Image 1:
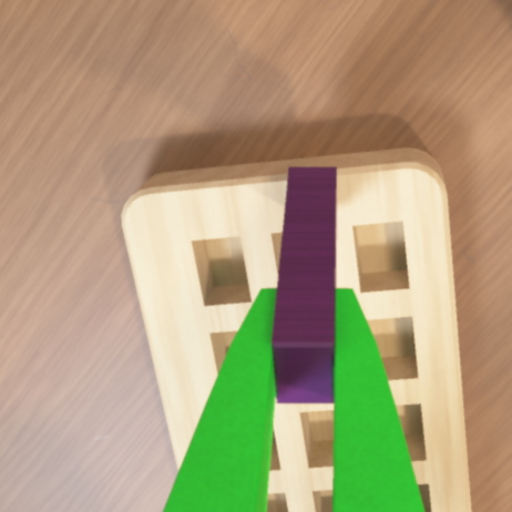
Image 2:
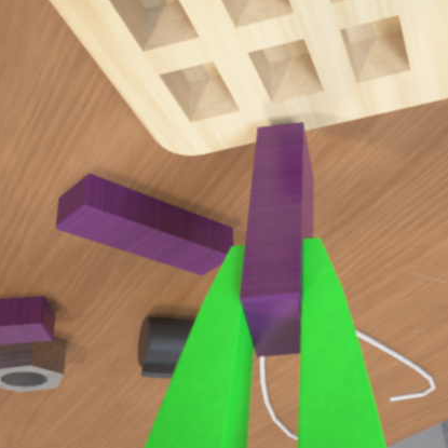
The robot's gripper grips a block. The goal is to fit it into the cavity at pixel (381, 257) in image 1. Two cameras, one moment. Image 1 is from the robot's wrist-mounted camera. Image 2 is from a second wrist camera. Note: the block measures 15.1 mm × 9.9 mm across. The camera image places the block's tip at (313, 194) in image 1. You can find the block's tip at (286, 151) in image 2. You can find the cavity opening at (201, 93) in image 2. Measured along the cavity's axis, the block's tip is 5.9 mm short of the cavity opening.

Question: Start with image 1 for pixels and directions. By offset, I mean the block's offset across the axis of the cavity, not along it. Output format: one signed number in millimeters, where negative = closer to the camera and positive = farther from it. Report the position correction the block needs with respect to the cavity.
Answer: 14
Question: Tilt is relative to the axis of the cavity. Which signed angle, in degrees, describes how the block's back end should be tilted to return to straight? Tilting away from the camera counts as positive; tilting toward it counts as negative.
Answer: -18°
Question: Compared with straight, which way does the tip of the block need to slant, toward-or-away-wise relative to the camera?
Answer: Away from the camera
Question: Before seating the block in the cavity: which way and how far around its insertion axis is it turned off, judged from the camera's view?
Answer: clockwise 7°
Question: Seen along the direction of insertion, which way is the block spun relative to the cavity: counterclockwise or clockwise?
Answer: It's spun clockwise.
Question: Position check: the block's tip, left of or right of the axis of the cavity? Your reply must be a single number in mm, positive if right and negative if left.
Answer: -17
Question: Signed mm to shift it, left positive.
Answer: -17 mm
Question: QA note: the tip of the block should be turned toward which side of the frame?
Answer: Right
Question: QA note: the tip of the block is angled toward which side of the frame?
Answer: Left
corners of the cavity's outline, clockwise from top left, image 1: (352, 225), (403, 220), (409, 288), (360, 293)
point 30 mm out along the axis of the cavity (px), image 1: (379, 317)
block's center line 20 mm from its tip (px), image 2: (283, 211)
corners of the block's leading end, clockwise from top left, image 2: (260, 127), (301, 122), (310, 174), (271, 178)
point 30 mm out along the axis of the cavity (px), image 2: (203, 219)
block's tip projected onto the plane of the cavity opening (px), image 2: (284, 129)
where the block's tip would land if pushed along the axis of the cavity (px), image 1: (316, 186)
